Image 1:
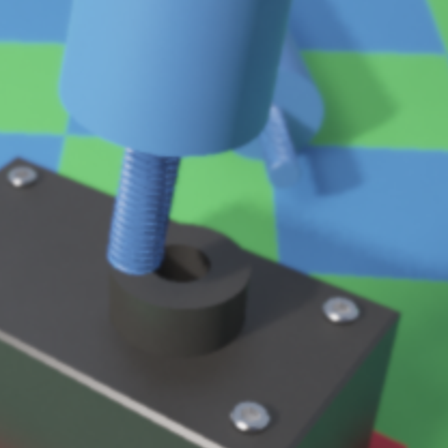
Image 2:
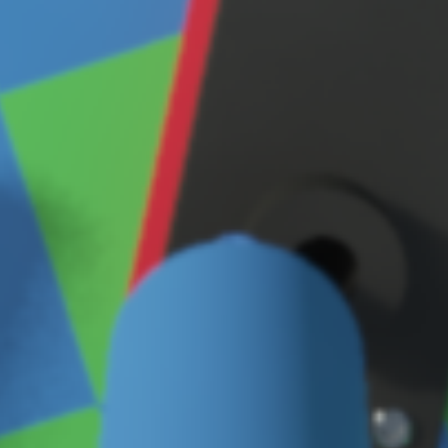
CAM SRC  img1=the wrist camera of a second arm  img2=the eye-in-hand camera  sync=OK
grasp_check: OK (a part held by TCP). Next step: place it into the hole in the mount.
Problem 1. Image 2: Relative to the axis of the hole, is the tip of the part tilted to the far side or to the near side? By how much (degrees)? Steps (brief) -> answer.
If it were straight, the part would be seen about 16° from end-on
It's seen about 22° from end-on
Its tail end leans 22 - 16 = 6° to the far side, so its tip points to the near side
So: near side, 6°
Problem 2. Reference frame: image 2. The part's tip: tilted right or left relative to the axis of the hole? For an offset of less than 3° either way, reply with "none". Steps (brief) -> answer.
Tip at (236, 263)
30 mm back along its center line: (235, 425)
If it were straight, that would be at (227, 379)
The difference has a component of 6.2 px right
At about 13.65 px/mm, that's 6.2 / 13.65 = 0.5 mm
Its tail end leans asin(0.5 / 30) = 1° that way, so its tip points left
So: none
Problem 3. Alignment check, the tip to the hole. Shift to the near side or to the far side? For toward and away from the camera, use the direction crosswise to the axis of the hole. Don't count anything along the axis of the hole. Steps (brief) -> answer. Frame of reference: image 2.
Image 2: tip at (236, 263), hole at (323, 272)
Image 1: tip at (134, 257), hole at (179, 263)
Let g be the gap along the axis, d the offset away from image 2's camera, and s the offset to the right in image 2
s ≈ -8.4 mm
In image 2 it looks -1.8 mm out along the axis: 0.28 g + 0.96 d + 0.1 s = -1.8
In image 1 it looks 0.2 mm out along the axis: 0.78 g - 0.17 d + 0.6 s = 0.2
Solving: g = 6.1 mm, d = -2.8 mm
So: far side
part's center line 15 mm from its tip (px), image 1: (154, 144)
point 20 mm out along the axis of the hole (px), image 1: (189, 116)
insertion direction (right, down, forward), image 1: [0.04, 0.80, 0.60]
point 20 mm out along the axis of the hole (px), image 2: (332, 340)
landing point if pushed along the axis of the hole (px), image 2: (238, 246)
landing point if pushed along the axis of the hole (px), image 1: (132, 300)
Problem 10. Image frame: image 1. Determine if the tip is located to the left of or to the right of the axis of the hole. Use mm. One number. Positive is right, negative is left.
-5.1
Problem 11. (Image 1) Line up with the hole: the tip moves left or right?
right
